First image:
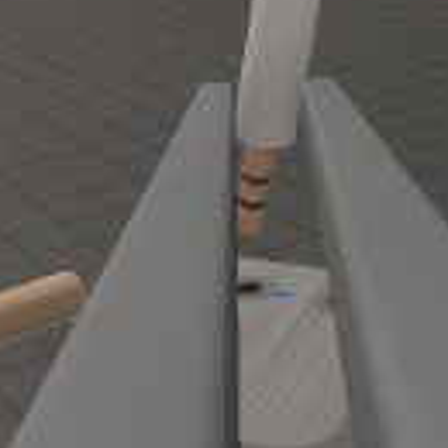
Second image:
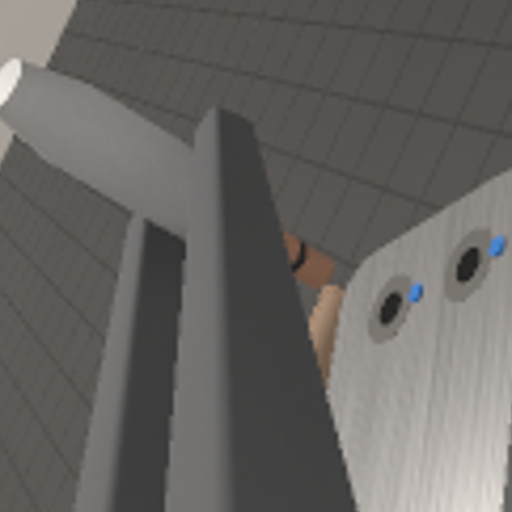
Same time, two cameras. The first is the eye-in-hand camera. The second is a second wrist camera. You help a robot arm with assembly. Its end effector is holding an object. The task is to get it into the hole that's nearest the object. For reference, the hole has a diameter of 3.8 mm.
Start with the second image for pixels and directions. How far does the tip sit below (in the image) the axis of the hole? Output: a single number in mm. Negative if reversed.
-0.4
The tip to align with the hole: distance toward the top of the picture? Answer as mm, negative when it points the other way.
-0.4
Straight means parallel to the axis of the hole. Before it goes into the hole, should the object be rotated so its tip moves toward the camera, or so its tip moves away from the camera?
It should be rotated so its tip moves toward the camera.
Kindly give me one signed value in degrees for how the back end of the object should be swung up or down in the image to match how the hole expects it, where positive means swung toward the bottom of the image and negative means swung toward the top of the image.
+5°
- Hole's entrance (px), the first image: [248, 288]
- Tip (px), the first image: [246, 230]
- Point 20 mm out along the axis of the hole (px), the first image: [242, 146]
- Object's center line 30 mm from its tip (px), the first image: [284, 14]
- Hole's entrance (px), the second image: [390, 308]
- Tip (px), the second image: [324, 275]
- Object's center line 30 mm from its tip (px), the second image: [91, 136]
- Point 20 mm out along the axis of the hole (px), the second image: [222, 234]
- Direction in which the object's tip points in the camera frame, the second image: [0.75, 0.46, 0.48]
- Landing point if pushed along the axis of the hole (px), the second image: [389, 304]
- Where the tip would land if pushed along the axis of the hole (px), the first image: [248, 286]
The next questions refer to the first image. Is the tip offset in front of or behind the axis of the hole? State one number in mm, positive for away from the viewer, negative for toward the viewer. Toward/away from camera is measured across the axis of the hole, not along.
0.7
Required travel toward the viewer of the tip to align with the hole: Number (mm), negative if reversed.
0.7
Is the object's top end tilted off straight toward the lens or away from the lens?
Toward the lens, 7 degrees.
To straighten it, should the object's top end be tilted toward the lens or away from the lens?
Away from the lens, 7 degrees.
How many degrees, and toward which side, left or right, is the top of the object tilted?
11 degrees, right
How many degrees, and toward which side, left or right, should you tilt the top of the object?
11 degrees, left
